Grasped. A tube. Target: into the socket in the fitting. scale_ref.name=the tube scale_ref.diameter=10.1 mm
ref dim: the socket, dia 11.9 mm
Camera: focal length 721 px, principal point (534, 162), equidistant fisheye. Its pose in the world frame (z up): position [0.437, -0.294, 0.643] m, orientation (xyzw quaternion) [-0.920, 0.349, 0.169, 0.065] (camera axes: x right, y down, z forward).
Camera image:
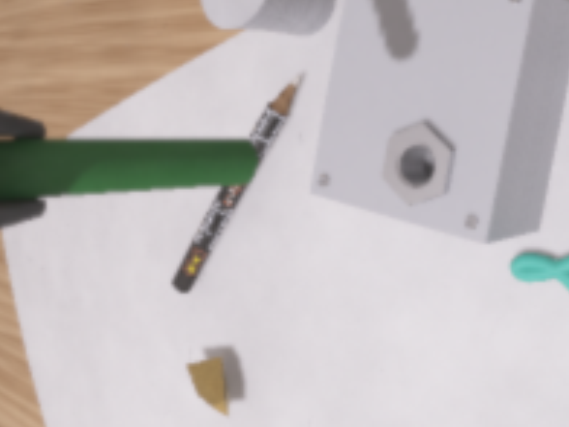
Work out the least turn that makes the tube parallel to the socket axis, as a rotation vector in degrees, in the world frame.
[3, 5, 0]
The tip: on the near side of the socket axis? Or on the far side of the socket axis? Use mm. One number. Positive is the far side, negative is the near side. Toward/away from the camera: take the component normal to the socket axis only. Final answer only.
1.4
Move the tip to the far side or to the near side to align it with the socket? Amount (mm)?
near side, 1.4 mm
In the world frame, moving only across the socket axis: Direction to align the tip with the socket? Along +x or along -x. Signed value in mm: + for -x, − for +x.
-0.5
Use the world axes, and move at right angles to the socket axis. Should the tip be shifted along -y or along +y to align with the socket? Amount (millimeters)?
-y, 1.6 mm
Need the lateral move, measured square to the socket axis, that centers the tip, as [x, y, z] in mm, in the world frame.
[0.5, -1.6, 0.0]
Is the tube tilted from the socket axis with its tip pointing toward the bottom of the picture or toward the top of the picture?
up
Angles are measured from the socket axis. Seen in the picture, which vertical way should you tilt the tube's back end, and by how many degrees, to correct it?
Up, 2°
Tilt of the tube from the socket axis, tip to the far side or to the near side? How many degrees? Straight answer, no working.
near side, 5 degrees
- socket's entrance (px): (415, 164)
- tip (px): (242, 161)
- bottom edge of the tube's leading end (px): (243, 184)
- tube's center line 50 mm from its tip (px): (31, 168)
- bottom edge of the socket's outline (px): (415, 184)
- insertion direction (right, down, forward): [0.36, 0.00, 0.93]
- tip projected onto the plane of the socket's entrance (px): (410, 161)
